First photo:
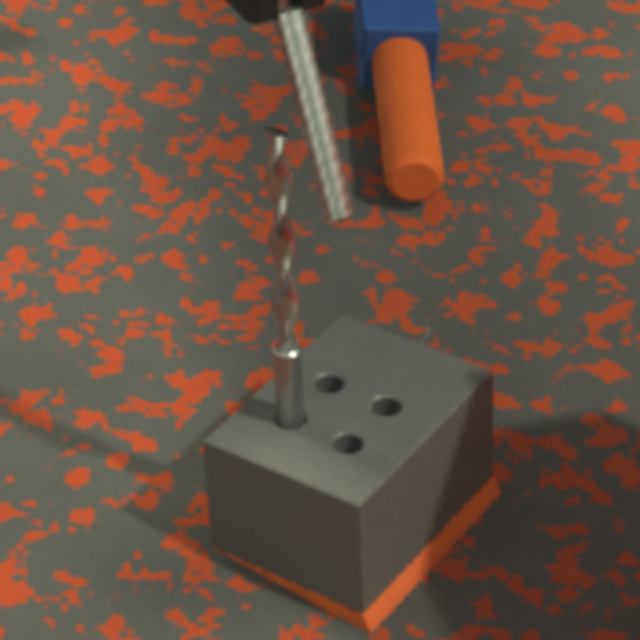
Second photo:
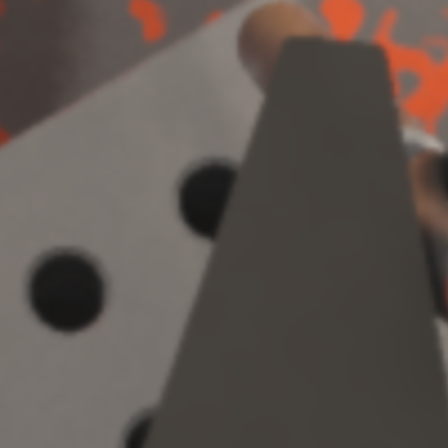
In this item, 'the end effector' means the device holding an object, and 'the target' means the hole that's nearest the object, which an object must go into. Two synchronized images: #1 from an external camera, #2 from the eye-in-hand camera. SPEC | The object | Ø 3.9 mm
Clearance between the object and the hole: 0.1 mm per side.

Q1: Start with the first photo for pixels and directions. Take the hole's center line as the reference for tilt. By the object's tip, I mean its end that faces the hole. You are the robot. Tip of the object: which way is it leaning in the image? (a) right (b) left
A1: a
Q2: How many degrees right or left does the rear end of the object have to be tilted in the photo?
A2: 12° right.
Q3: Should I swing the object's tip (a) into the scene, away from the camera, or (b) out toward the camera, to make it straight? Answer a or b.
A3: a
